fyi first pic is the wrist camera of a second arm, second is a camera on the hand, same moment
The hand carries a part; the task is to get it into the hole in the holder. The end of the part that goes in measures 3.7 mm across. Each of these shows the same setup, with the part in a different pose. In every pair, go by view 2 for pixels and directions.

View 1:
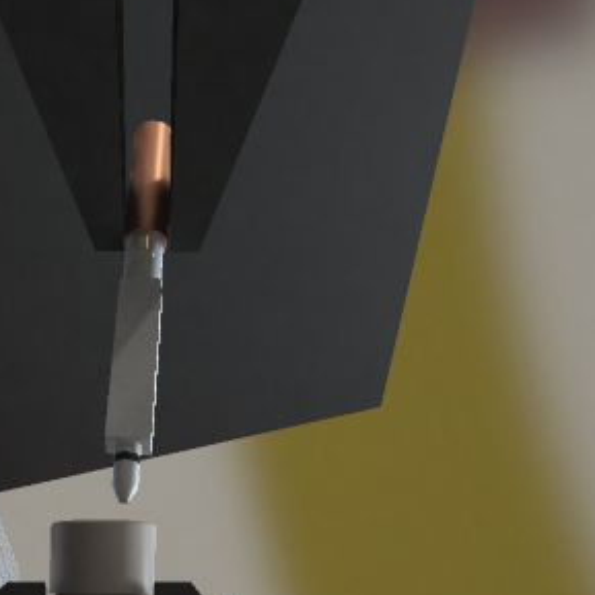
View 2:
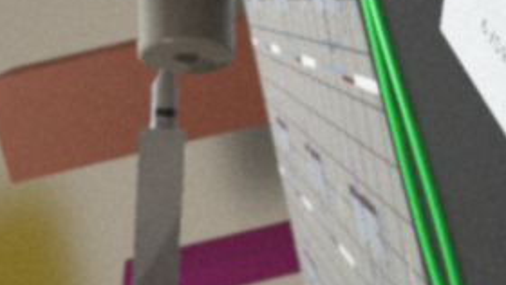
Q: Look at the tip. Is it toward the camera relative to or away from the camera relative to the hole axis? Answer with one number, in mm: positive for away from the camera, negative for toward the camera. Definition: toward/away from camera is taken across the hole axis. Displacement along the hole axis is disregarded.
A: -2.5
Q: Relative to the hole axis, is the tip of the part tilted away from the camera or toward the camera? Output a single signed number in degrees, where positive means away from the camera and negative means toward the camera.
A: -17
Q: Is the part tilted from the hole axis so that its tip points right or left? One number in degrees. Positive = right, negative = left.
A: 3
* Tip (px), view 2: (166, 70)

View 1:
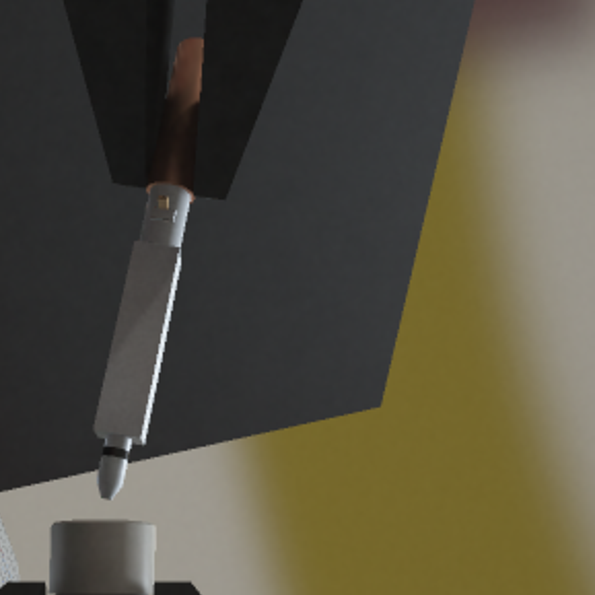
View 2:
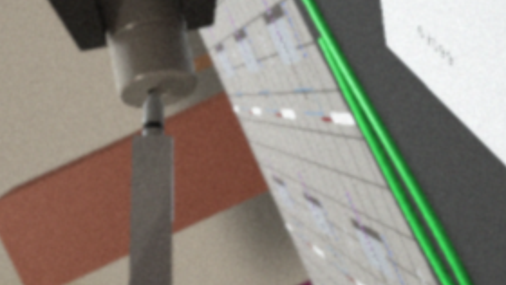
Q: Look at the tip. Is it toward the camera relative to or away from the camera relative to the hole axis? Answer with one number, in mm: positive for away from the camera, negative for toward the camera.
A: -5.3
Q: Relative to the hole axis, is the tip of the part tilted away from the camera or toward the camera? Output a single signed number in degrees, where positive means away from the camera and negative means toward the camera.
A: -1
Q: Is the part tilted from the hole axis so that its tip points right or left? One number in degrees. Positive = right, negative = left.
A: 11
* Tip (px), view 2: (154, 94)

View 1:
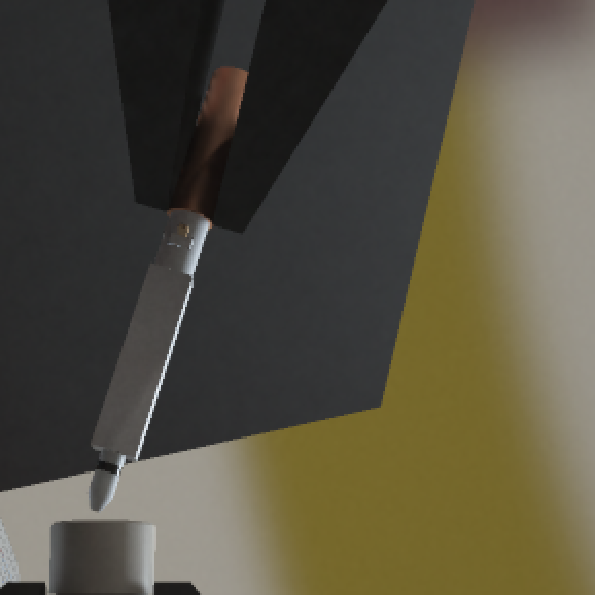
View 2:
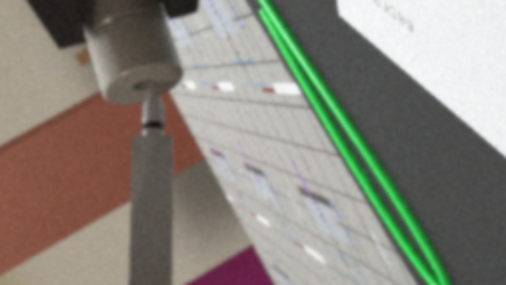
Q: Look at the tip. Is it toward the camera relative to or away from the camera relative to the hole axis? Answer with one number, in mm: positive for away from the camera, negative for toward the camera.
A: 0.7
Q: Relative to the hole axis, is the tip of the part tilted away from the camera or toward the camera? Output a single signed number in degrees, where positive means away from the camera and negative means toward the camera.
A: 3
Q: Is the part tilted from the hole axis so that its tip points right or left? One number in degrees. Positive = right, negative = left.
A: 17
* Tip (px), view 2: (154, 94)
